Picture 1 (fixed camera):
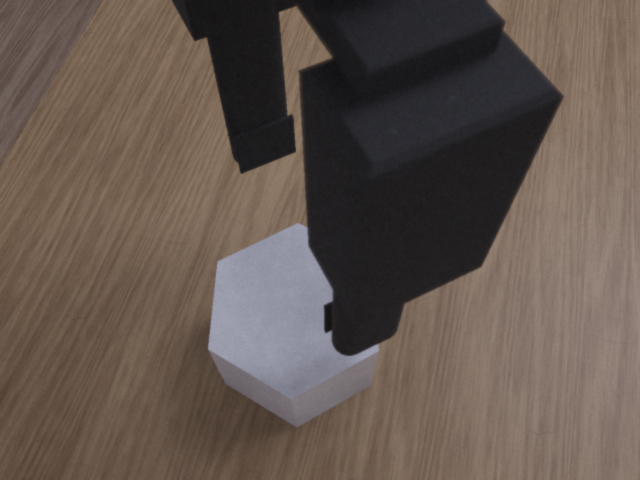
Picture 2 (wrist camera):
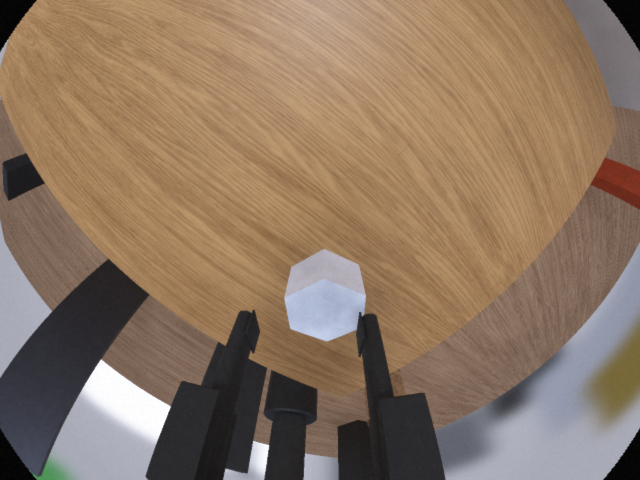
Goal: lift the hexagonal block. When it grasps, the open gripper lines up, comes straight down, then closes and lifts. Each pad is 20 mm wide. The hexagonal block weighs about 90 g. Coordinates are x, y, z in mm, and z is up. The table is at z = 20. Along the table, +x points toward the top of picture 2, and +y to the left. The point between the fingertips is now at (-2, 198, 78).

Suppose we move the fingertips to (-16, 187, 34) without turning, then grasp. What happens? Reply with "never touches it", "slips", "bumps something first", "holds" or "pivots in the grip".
holds

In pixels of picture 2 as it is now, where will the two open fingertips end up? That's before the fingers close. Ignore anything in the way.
(286, 293) and (363, 294)

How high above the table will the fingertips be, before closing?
14 mm

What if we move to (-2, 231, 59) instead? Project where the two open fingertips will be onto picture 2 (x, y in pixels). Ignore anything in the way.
(219, 297) and (304, 302)

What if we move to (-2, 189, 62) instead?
(275, 304) and (367, 305)
